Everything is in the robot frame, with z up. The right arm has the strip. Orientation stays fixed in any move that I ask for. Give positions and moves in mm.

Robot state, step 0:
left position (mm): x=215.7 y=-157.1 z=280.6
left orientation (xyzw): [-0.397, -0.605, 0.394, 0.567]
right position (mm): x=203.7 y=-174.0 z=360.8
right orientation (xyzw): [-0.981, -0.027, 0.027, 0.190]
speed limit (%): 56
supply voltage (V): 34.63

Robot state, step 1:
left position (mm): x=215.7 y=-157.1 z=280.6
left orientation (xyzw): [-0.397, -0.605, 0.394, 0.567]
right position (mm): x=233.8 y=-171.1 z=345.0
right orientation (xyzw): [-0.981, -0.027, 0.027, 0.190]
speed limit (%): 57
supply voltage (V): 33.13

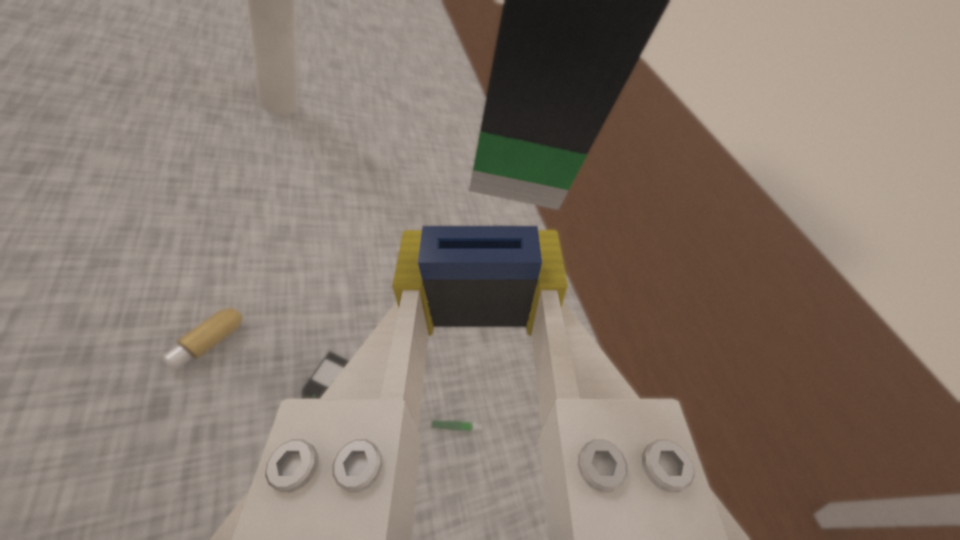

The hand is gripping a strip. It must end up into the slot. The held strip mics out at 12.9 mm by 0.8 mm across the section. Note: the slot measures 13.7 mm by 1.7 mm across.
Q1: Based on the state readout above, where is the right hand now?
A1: x=233.8 y=-171.1 z=345.0

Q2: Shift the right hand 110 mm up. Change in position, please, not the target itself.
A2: x=0.0 y=0.0 z=110.0
